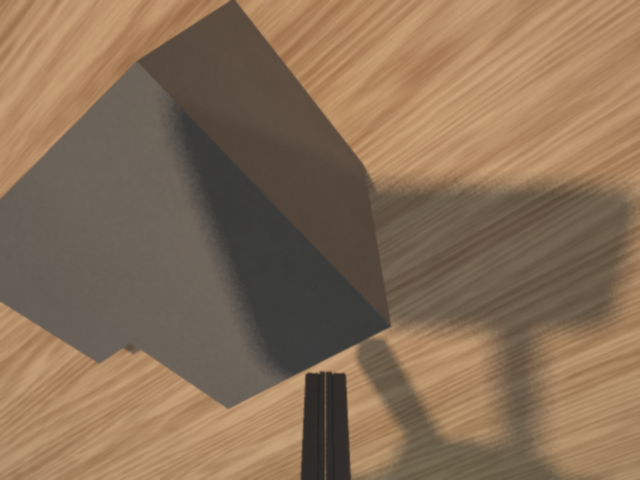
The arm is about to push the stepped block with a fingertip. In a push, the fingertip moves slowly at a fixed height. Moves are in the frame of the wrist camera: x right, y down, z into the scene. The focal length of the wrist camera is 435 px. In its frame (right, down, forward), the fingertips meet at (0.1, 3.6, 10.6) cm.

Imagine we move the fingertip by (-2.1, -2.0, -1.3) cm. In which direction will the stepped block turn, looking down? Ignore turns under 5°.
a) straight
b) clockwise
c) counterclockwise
a

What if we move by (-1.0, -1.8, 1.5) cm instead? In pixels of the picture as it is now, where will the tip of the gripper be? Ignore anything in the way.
(289, 303)

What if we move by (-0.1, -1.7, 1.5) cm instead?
(320, 309)

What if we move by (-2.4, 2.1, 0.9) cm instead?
(233, 454)

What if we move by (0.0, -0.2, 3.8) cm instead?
(324, 343)

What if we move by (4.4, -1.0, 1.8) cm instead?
(478, 332)

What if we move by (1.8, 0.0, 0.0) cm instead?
(399, 386)

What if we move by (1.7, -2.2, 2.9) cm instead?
(378, 283)
